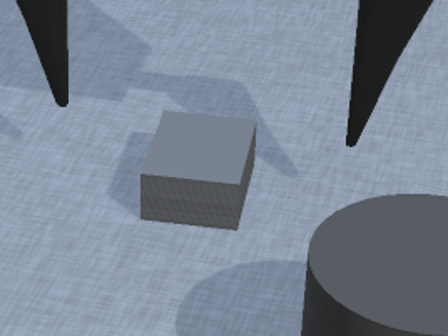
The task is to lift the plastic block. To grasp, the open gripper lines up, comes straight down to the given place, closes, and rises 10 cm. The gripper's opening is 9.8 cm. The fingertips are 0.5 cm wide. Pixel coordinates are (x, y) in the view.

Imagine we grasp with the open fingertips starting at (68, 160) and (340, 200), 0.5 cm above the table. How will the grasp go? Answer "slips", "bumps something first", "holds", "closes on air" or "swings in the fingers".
holds
